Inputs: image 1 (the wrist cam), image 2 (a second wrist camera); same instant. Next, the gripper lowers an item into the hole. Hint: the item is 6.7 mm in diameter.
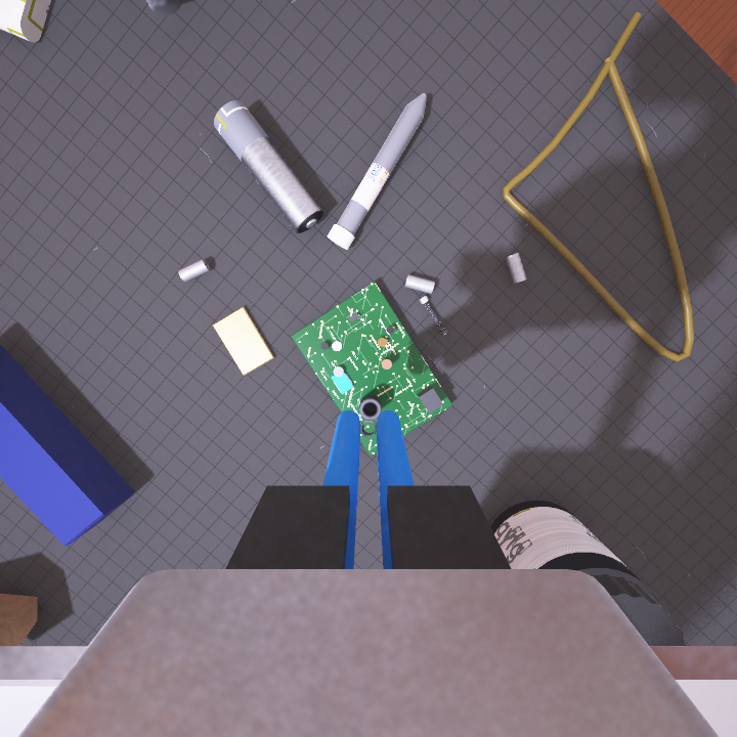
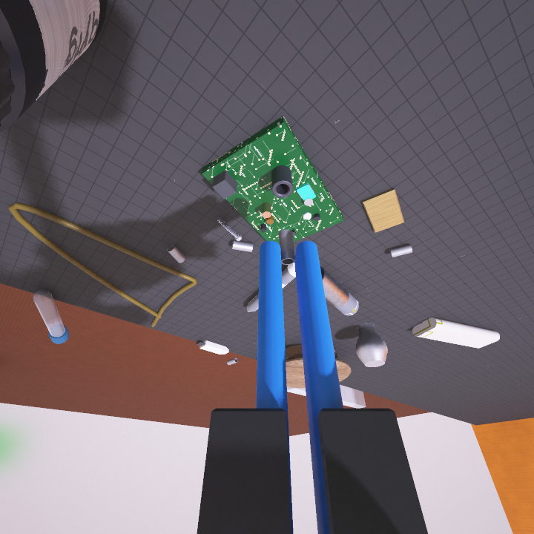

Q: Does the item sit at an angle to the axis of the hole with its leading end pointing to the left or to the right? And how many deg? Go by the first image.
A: 2 degrees right
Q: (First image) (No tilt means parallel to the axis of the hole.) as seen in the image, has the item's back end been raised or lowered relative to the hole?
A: it's been raised.
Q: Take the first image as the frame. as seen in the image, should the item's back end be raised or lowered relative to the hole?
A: it should be lowered.
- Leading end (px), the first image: (369, 426)
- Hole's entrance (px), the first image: (370, 409)
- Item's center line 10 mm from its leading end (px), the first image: (368, 428)
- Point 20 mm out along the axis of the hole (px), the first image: (369, 418)
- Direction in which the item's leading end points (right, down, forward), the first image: [0.04, 0.09, 1.00]
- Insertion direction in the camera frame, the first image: [0.01, -0.11, 0.99]
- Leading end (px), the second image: (285, 233)
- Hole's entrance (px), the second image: (282, 190)
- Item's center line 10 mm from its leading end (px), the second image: (287, 252)
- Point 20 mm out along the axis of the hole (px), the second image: (284, 216)
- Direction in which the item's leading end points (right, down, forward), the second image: [-0.04, -0.90, 0.43]
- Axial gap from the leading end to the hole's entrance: 32.1 mm
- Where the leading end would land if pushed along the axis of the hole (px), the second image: (282, 189)
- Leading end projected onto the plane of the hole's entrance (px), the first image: (370, 410)
